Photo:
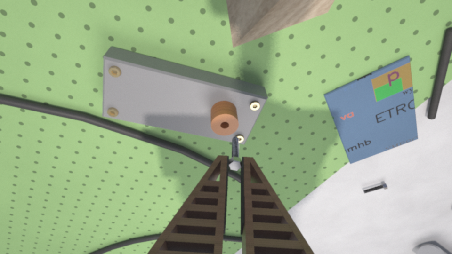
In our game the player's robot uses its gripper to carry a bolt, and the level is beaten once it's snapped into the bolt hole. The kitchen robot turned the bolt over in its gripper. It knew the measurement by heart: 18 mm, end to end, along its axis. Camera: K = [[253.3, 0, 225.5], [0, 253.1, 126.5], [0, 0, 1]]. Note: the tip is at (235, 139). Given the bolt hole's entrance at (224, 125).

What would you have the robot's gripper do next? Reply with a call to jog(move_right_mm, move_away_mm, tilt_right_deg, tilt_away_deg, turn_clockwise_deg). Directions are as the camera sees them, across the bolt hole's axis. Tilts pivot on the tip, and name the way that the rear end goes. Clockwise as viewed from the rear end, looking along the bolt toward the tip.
jog(-4.3, 4.9, 5, 8, 0)
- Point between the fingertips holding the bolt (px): (235, 162)
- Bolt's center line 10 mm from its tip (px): (235, 153)
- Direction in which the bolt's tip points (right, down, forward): [0.04, -0.53, 0.84]
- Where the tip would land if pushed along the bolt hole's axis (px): (232, 116)
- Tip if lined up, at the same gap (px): (226, 148)
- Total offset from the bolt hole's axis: 7 mm
